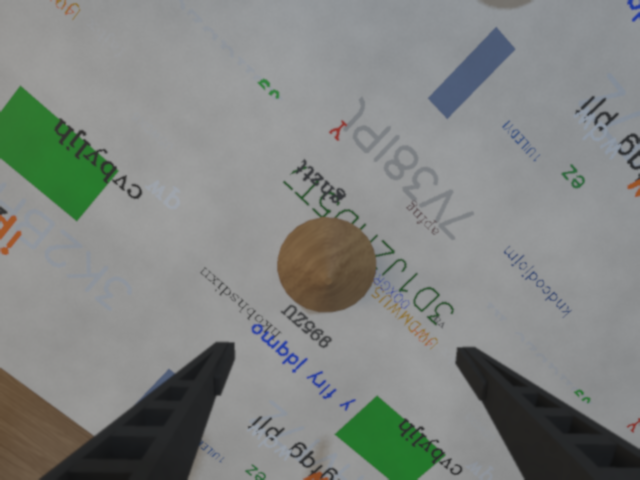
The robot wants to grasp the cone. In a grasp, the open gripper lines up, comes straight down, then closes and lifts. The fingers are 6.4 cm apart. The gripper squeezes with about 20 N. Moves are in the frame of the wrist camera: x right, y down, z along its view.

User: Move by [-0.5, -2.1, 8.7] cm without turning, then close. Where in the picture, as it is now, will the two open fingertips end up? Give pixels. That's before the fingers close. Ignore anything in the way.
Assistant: [262, 260] and [387, 263]

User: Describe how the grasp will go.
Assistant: It slips out of the fingers as they lift.

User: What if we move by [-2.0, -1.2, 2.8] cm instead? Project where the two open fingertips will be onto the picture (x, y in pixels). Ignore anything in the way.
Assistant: [195, 296] and [373, 300]

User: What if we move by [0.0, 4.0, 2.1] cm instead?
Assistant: [248, 452] and [434, 455]

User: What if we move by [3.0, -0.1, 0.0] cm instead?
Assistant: [339, 346] and [558, 351]

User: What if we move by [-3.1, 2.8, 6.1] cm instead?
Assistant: [195, 376] and [339, 378]

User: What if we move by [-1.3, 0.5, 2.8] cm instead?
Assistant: [214, 342] and [392, 346]
